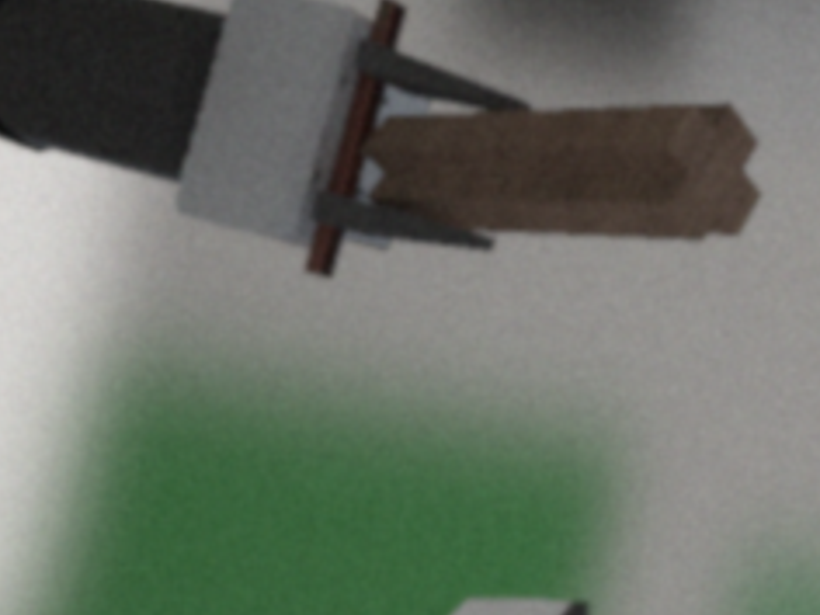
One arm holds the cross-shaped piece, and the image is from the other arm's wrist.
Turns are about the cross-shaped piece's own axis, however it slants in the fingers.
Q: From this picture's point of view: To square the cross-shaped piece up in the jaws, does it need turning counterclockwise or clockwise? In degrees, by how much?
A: Counterclockwise, 24°

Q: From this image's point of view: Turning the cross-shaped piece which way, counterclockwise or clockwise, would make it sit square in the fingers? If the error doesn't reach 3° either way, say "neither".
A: Counterclockwise
